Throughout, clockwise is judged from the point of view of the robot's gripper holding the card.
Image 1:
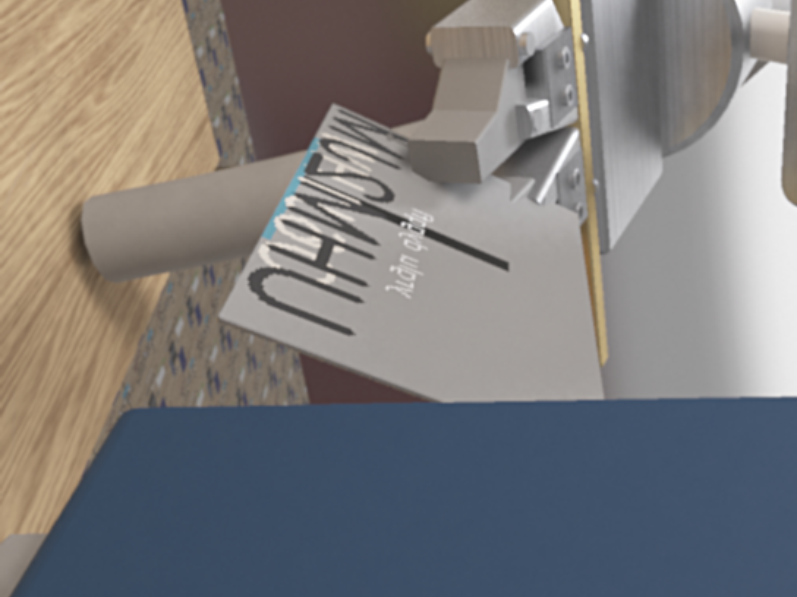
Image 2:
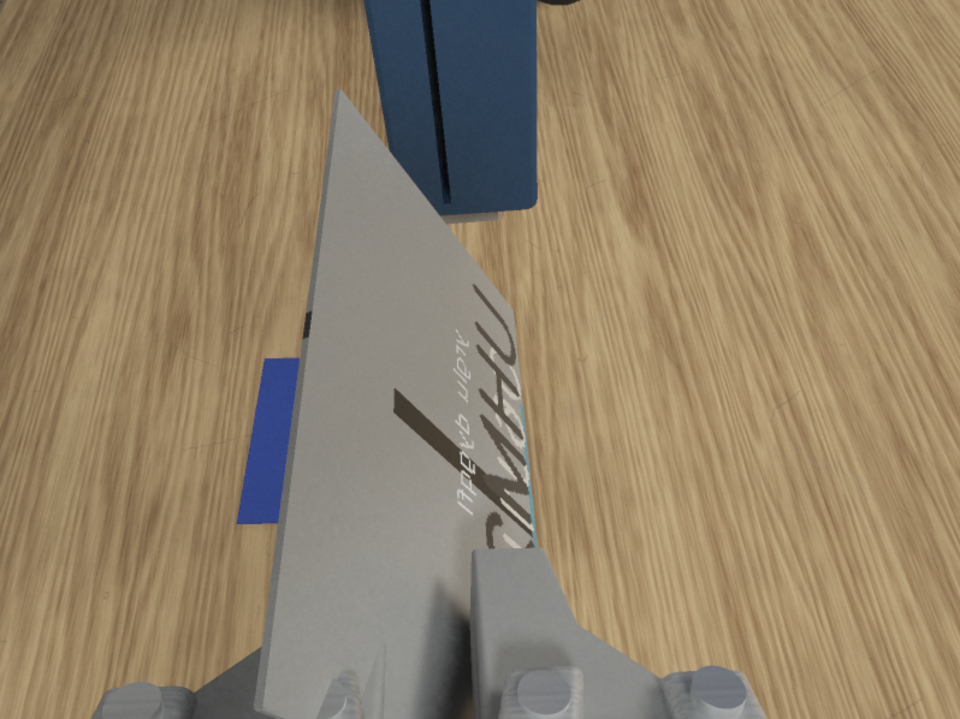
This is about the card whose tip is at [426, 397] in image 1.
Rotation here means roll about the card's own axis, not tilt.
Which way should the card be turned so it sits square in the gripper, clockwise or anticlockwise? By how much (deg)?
Clockwise, 32 degrees

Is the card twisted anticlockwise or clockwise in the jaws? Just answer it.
Anticlockwise
